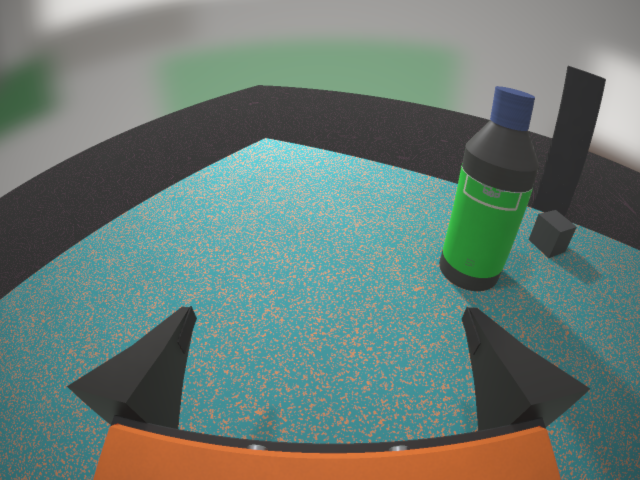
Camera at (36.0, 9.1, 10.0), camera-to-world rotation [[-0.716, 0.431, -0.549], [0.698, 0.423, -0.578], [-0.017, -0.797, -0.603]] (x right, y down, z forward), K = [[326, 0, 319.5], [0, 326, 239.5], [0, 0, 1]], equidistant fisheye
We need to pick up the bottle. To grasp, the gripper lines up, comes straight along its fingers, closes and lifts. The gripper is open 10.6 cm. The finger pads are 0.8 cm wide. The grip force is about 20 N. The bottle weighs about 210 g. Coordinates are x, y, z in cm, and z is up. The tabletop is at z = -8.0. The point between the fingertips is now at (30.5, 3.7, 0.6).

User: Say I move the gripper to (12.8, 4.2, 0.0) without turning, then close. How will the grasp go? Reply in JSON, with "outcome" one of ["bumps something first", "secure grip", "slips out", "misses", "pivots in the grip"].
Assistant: {"outcome": "secure grip"}

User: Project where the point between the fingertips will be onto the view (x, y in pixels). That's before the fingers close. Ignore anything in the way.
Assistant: (499, 186)
